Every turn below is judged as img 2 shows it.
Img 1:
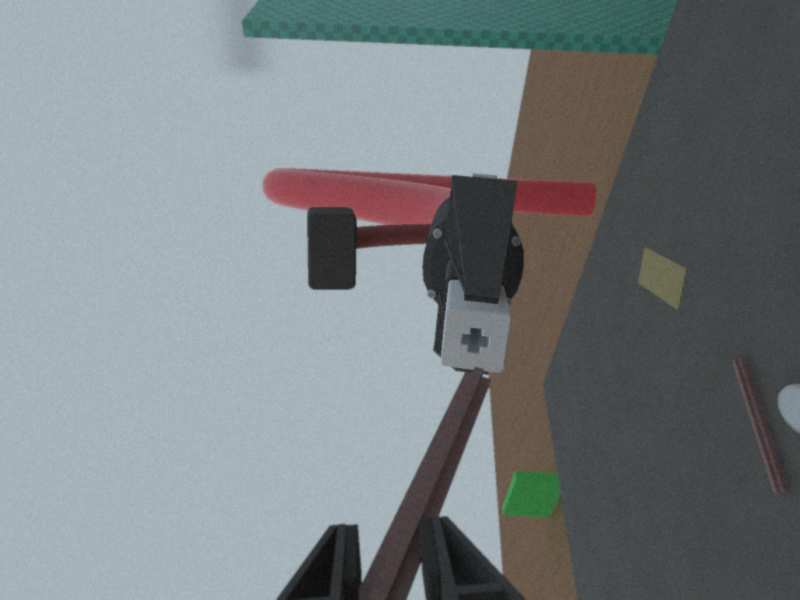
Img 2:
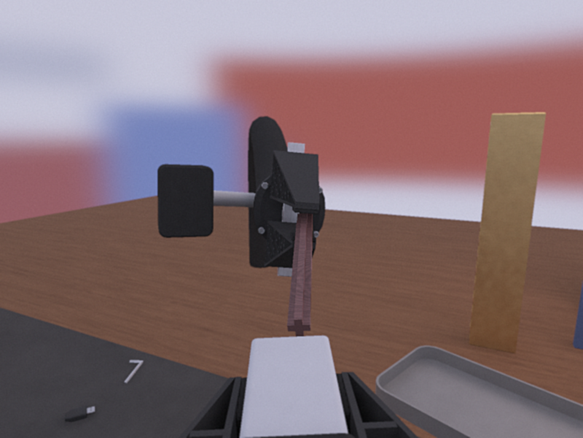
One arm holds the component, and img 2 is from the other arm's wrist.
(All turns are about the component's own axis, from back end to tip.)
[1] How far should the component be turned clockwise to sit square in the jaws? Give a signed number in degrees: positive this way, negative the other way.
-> 9
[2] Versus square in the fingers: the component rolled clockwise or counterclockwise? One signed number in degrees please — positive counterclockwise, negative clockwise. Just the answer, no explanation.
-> 9
